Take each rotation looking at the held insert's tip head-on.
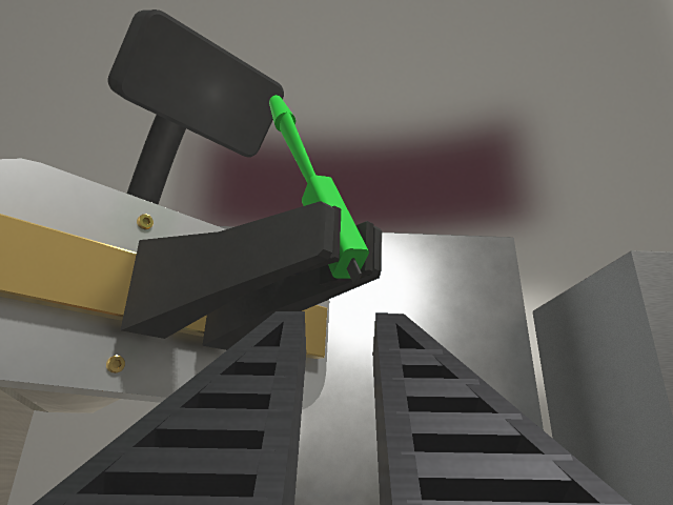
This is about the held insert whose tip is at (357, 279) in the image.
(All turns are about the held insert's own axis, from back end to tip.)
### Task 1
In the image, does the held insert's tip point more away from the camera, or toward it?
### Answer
toward

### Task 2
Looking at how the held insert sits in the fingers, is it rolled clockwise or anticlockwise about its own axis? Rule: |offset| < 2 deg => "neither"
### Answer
anticlockwise
